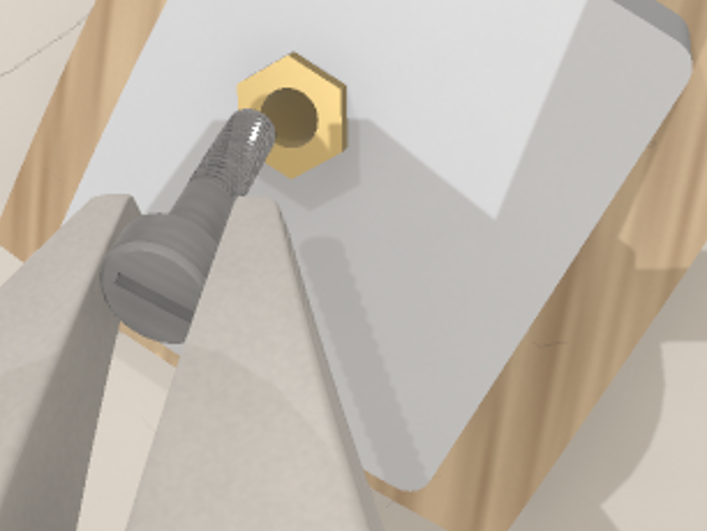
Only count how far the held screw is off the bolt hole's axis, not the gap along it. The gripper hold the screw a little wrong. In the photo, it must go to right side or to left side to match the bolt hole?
Right side
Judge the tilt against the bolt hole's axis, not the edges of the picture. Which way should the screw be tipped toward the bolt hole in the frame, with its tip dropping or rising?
dropping
